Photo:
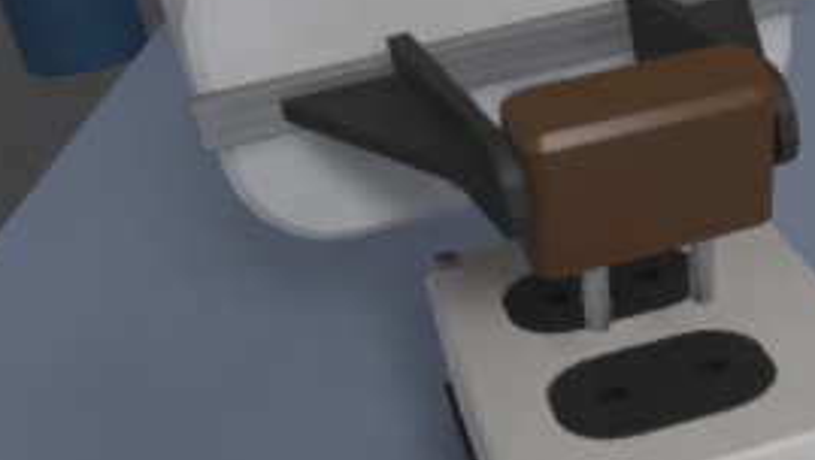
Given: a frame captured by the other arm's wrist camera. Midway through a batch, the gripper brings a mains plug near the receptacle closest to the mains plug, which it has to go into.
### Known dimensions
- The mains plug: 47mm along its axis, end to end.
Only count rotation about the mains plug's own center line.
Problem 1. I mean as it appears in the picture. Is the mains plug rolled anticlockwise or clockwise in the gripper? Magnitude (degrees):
3° clockwise
